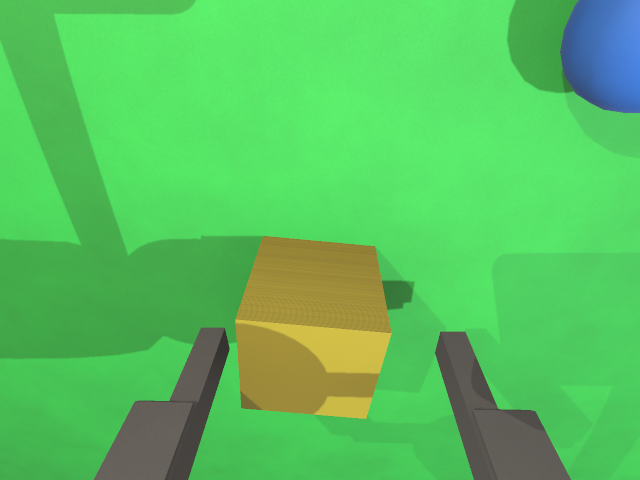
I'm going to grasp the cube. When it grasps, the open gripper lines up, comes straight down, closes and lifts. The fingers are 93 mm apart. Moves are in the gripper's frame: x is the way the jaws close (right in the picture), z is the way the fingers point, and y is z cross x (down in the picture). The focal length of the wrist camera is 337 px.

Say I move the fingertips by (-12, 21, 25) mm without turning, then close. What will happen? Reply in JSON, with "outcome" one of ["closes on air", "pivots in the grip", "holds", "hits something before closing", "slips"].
{"outcome": "holds"}
